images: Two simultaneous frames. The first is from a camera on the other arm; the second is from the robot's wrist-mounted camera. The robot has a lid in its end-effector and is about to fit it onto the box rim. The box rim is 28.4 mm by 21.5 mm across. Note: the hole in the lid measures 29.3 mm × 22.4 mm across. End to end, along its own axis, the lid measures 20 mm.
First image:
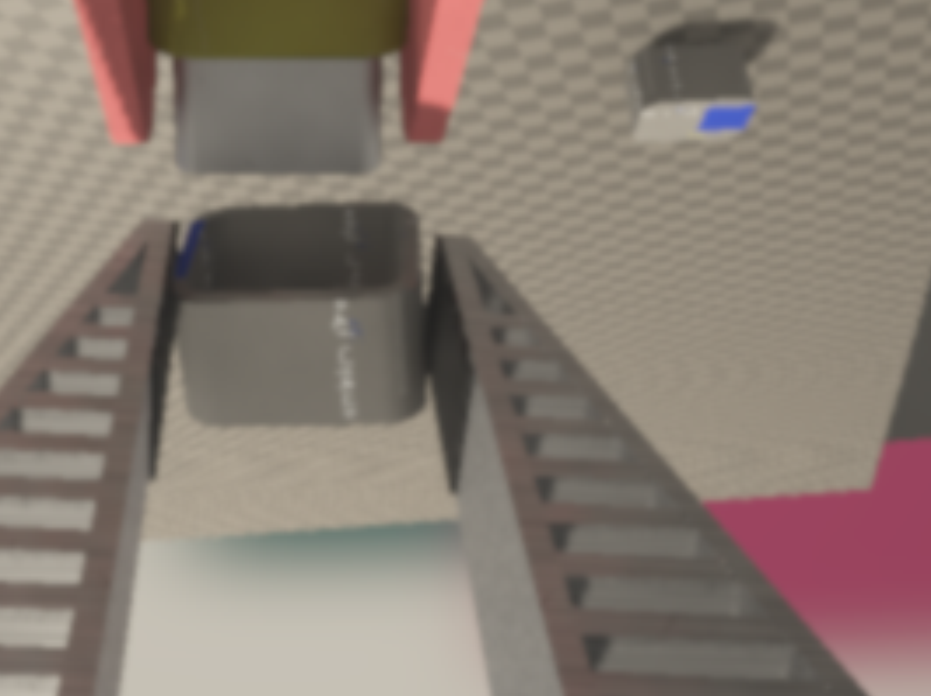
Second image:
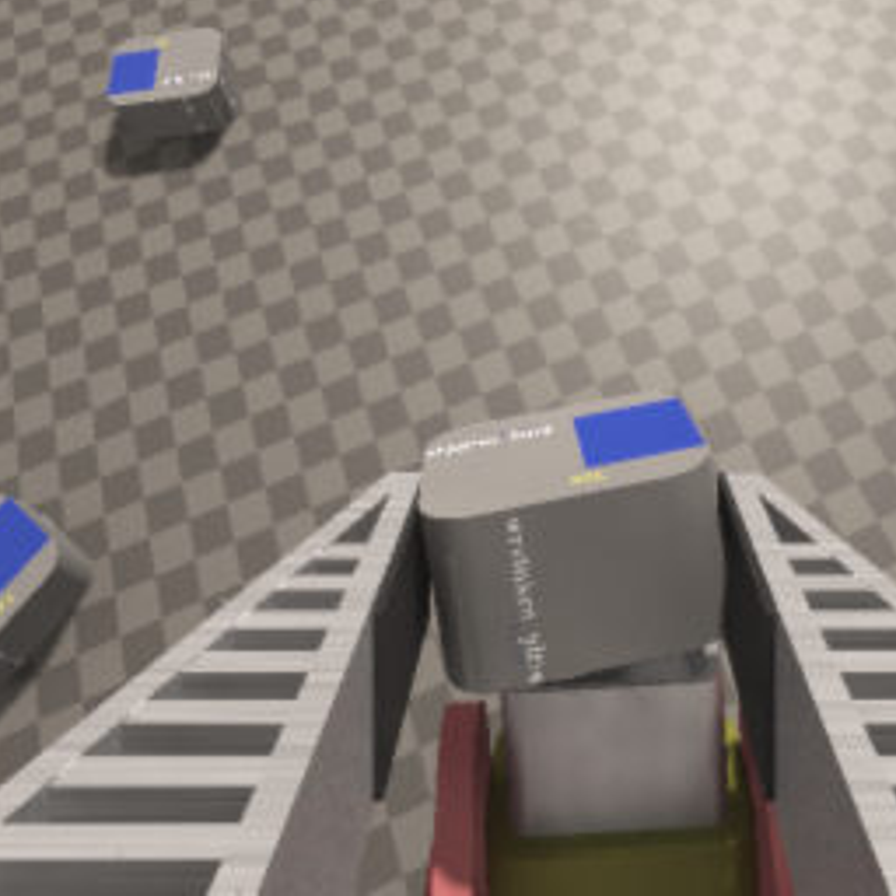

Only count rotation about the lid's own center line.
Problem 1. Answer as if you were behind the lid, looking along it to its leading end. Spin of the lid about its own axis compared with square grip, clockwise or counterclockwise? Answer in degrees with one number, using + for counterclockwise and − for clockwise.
+5.8

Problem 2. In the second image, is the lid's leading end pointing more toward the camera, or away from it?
Away
